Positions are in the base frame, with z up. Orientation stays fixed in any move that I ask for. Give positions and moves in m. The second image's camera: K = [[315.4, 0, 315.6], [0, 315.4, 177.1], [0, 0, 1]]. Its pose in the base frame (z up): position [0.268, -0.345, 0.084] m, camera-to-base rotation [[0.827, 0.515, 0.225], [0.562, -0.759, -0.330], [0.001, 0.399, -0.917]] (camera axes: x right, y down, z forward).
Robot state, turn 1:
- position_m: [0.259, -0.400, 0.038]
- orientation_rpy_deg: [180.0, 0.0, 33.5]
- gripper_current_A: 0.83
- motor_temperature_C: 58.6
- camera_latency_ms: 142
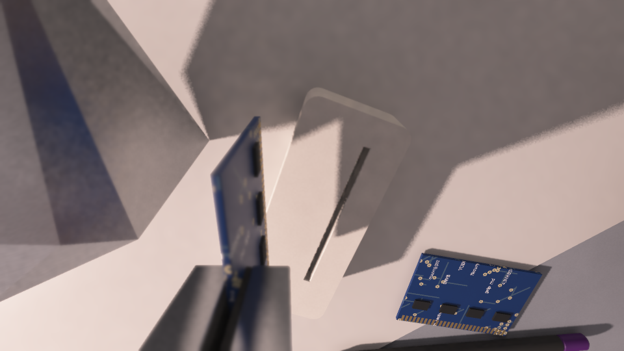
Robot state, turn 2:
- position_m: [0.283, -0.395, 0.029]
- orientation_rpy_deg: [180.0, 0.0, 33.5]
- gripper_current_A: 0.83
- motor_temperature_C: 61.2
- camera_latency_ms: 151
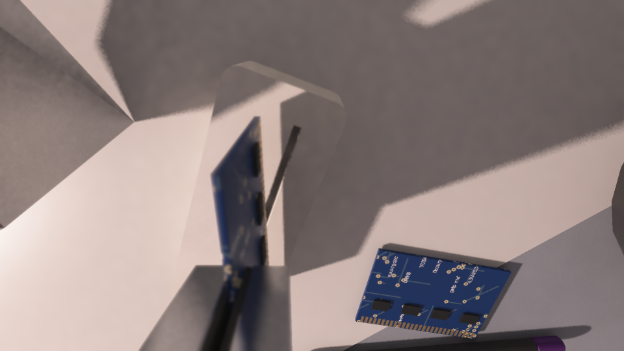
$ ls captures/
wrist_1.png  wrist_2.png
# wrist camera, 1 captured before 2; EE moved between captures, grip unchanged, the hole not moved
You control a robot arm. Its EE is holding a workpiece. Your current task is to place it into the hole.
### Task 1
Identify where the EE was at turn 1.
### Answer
[0.259, -0.400, 0.038]
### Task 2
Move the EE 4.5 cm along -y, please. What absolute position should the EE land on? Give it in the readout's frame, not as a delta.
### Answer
[0.283, -0.440, 0.029]
